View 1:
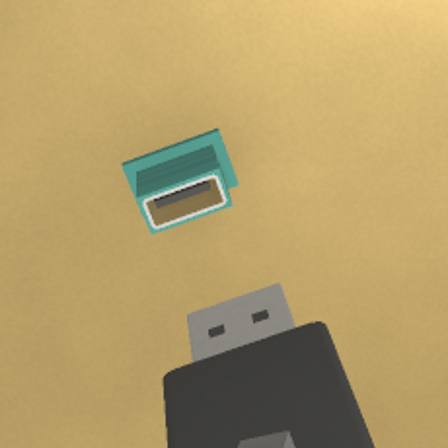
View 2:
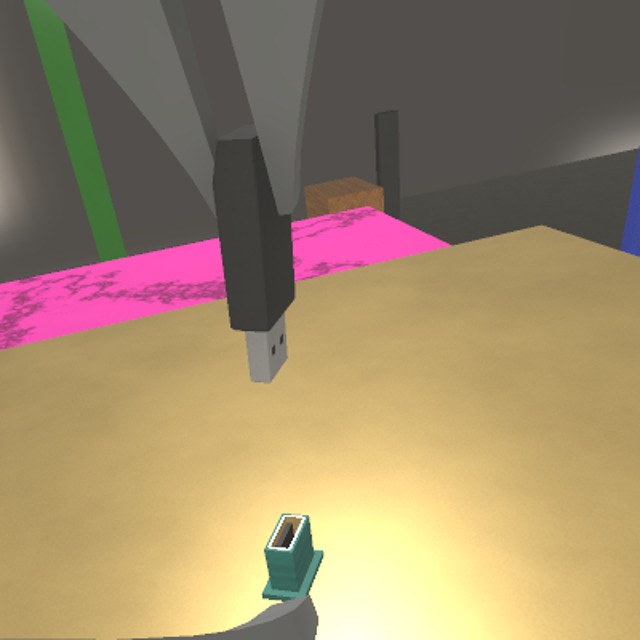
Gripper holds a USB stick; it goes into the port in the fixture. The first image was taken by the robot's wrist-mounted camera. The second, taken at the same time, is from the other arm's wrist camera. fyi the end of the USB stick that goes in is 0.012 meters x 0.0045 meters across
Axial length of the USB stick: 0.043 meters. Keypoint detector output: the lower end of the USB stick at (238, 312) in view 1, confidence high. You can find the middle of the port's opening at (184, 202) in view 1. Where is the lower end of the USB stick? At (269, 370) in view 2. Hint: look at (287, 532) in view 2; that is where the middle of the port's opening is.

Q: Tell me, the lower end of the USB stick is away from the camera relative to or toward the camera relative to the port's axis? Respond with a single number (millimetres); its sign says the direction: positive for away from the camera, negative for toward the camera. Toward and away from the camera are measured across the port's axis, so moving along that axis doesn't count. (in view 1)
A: -1
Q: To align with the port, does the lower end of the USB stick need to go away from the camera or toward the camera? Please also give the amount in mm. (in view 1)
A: away, 1 mm
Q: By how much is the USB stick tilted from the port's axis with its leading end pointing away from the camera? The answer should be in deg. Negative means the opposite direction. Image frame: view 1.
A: -3.9
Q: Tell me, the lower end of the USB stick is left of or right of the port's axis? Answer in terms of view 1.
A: right
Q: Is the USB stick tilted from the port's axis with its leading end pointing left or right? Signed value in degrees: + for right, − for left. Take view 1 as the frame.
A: -0.2
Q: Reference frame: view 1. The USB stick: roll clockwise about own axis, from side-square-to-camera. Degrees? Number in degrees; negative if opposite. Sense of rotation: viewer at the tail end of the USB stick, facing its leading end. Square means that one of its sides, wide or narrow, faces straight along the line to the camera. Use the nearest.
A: -7.3
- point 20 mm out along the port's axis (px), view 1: (192, 252)
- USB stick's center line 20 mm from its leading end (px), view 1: (263, 421)
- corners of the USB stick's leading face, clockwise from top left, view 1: (185, 313), (279, 281), (290, 310), (198, 342)
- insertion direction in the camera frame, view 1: [-0.06, -0.36, 0.93]
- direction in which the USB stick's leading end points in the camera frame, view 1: [-0.08, -0.42, 0.90]
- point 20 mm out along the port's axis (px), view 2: (275, 463)
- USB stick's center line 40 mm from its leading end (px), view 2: (249, 152)
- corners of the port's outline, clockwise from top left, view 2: (285, 516), (303, 517), (288, 548), (270, 547)
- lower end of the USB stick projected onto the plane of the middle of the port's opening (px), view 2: (293, 520)
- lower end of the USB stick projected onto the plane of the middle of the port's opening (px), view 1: (210, 193)
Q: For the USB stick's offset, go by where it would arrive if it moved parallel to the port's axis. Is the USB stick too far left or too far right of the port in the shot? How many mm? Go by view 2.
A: Right, 2 mm
